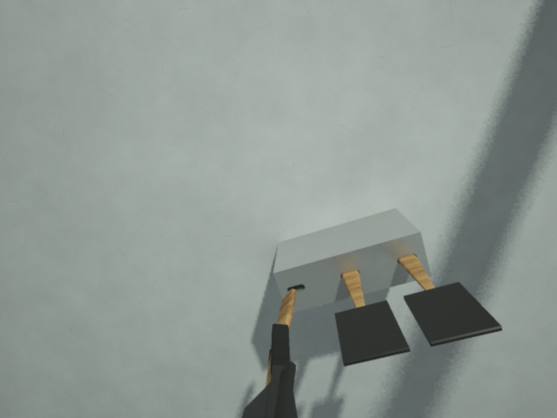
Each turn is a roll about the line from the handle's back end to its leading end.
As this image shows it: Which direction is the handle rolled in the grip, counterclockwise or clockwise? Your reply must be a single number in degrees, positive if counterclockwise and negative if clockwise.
-31.4
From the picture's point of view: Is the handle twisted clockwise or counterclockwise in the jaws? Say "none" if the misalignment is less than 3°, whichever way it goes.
clockwise
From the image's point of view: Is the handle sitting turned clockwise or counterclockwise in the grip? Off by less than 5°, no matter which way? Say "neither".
clockwise
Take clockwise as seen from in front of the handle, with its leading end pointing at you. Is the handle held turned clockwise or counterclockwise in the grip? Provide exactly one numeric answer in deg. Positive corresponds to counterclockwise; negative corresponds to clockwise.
31.4
